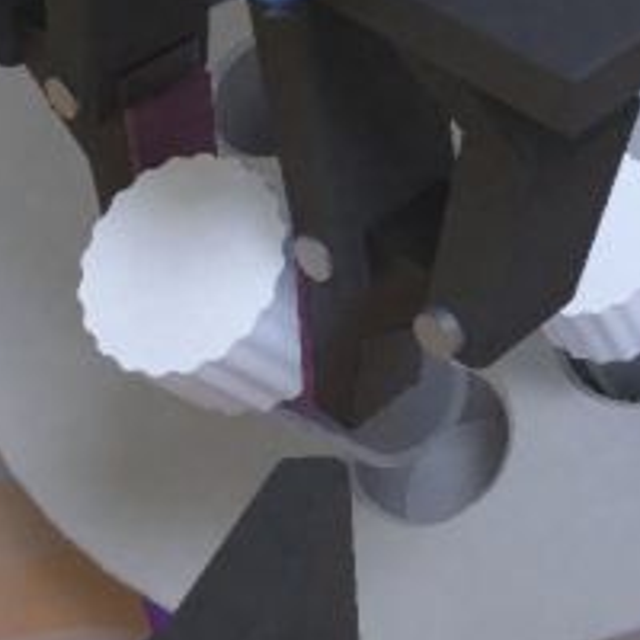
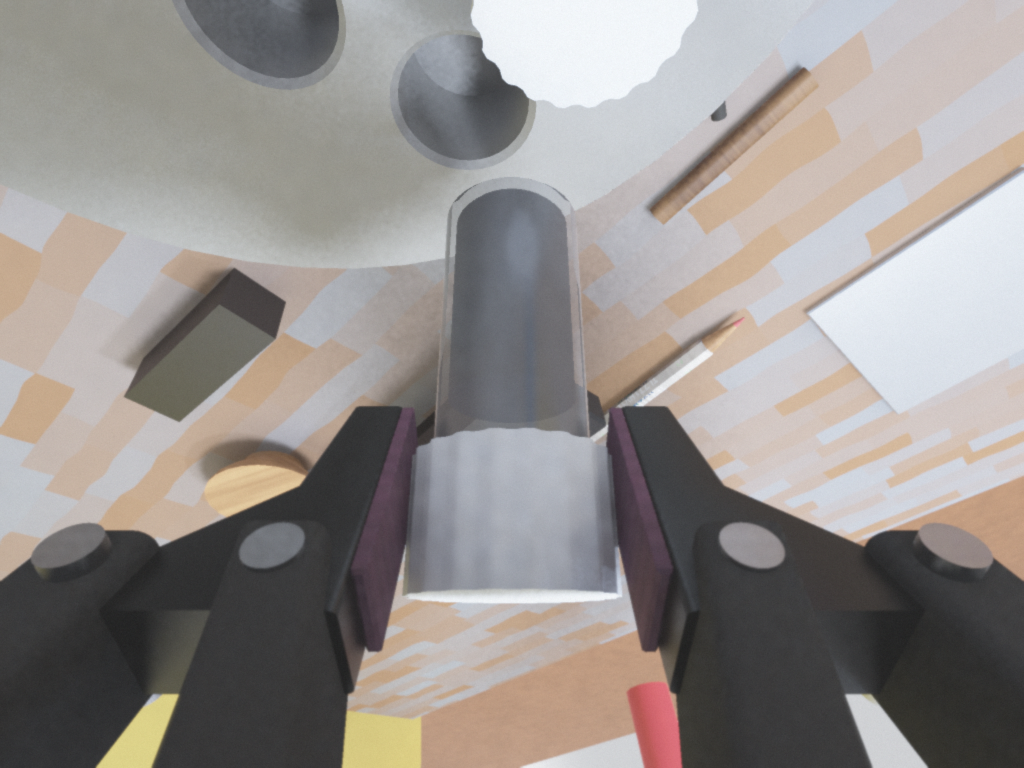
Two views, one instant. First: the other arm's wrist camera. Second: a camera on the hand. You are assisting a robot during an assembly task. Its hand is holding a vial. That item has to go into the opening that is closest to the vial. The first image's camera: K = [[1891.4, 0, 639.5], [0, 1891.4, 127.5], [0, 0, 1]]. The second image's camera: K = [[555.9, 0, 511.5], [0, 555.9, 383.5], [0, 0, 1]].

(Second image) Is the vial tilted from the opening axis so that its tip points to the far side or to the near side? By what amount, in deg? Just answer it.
8° to the near side
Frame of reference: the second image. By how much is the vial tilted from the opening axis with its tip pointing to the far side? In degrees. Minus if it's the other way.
-8
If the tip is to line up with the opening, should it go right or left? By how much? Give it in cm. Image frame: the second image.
0.8 cm left
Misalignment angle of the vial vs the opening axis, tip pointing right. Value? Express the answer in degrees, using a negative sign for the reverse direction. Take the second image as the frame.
-1
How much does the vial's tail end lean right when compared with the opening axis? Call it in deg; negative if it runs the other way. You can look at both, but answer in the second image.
+1
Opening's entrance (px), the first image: (427, 438)
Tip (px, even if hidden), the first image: (400, 394)
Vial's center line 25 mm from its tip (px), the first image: (303, 336)
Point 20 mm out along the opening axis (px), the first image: (374, 383)
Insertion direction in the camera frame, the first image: [0.24, 0.49, 0.84]
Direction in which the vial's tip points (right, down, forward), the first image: [0.31, 0.38, 0.87]
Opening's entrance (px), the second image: (463, 107)
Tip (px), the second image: (511, 220)
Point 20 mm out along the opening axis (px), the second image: (457, 185)
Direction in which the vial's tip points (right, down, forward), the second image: [0.00, -0.91, 0.41]
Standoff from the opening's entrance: 2.7 cm
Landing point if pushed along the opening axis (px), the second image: (511, 108)
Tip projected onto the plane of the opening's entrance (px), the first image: (470, 469)
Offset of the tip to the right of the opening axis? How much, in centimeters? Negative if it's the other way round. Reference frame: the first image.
+0.6
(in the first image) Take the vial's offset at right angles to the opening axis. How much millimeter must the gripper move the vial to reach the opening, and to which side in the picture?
6 mm to the left
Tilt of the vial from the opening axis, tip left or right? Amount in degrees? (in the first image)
5° right
